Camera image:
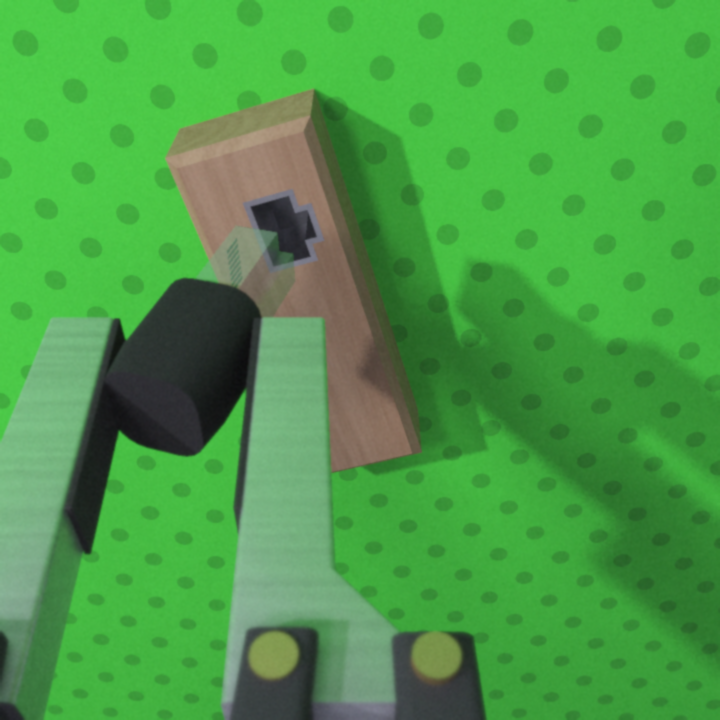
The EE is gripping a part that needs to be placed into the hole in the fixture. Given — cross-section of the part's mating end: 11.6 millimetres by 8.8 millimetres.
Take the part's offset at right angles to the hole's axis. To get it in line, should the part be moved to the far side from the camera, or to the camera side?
To the far side from the camera, 4.3 mm.

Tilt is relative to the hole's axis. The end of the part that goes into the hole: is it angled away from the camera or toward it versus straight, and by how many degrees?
Toward the camera, 13°

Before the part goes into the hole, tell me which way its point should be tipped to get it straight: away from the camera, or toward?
Away

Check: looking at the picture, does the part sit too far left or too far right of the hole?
Too far left

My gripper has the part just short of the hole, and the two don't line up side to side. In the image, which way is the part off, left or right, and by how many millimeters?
Left, 2.3 mm

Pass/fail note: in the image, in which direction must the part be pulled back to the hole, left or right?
Right

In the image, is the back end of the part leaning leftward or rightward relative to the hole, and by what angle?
Leftward, 16°

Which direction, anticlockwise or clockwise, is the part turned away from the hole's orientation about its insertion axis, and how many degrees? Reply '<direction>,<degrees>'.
clockwise,17

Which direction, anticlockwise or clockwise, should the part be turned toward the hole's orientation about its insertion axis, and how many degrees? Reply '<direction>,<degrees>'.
anticlockwise,17

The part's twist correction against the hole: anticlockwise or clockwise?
The twist correction is anticlockwise.
